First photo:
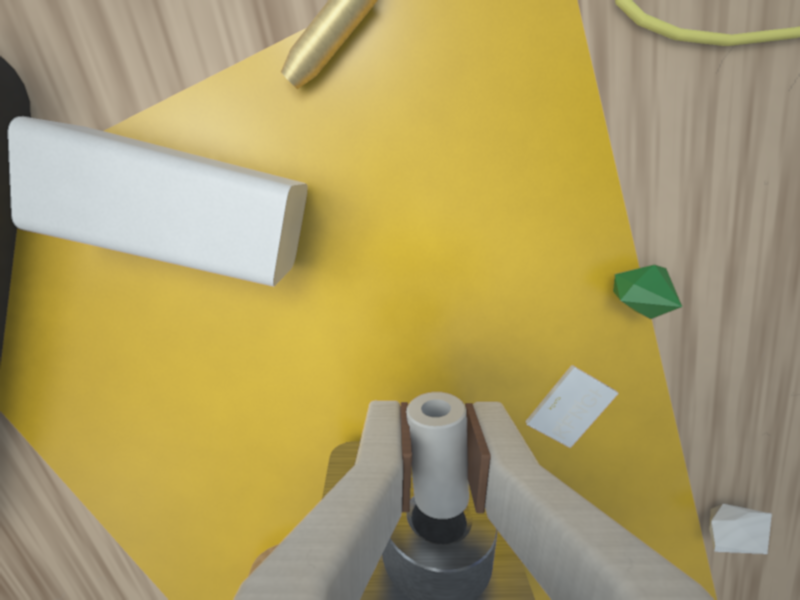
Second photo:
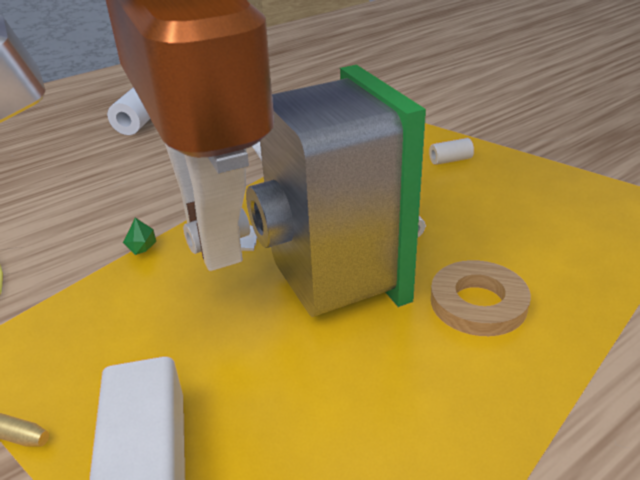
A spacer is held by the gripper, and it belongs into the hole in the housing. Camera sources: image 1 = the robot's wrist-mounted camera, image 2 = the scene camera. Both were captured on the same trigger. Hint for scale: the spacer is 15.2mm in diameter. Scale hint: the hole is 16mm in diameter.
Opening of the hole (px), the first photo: x=439, y=514

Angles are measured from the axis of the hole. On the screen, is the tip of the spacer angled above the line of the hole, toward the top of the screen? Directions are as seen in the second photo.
Yes
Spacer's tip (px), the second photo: x=243, y=221

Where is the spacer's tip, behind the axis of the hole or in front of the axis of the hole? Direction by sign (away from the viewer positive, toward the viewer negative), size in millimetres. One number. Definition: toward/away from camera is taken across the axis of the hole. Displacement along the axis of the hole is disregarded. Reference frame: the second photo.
0

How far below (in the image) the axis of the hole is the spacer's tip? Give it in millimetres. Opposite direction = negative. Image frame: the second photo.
0

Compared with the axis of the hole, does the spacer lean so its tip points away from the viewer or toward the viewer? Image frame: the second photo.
Away

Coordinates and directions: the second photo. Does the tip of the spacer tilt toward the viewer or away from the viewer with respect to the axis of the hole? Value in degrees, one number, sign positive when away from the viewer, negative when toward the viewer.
5
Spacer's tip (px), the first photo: x=441, y=494
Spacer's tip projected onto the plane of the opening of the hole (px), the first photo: x=440, y=514
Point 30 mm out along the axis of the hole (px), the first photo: x=445, y=426
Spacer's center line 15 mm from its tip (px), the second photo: x=215, y=230
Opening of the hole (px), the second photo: x=256, y=217
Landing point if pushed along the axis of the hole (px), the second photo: x=256, y=217
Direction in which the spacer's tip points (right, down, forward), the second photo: [0.86, -0.31, 0.40]
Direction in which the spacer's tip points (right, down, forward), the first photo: [0.09, 0.94, 0.32]
